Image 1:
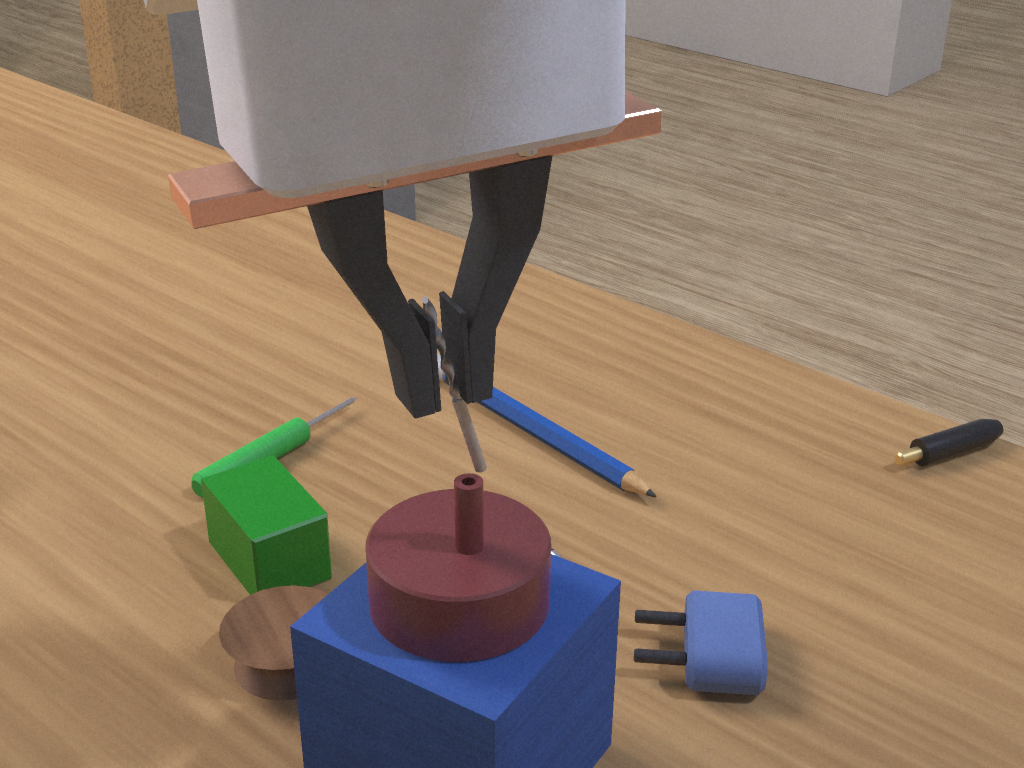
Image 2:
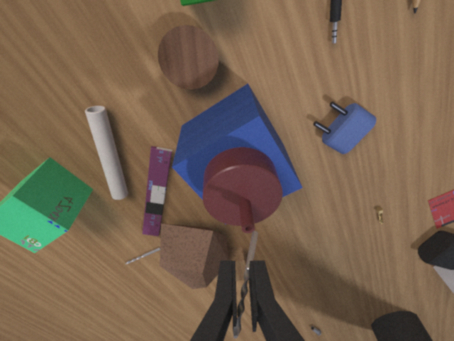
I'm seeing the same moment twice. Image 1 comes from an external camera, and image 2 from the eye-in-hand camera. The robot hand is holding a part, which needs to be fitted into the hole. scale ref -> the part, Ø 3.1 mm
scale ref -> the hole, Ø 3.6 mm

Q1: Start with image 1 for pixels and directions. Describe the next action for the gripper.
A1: Swing the part's tail end 13.9° right and 6.9° farther from the camera, pivoting on its leading end. Shift the part 3.2 mm left and 1.4 mm closer to the camera. Then guide it straight in.
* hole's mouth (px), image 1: [468, 481]
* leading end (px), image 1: [481, 469]
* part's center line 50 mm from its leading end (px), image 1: [428, 309]
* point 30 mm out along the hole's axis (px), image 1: [467, 378]
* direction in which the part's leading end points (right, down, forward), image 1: [0.23, 0.77, 0.59]
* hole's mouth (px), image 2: [248, 228]
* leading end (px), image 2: [255, 232]
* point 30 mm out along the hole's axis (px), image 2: [255, 278]
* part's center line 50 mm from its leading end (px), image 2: [237, 329]
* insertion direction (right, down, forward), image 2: [-0.04, -0.58, 0.82]
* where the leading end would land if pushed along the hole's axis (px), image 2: [254, 228]
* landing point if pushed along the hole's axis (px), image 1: [481, 478]
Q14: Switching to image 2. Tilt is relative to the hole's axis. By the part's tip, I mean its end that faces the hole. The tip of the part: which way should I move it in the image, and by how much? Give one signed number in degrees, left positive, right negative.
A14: 15.4°
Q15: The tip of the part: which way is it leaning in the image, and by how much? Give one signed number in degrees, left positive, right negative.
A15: -15.4°
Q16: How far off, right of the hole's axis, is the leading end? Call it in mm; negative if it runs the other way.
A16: 3.4
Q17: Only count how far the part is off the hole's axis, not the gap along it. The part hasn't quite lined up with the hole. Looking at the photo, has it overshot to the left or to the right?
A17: It has overshot to the right.
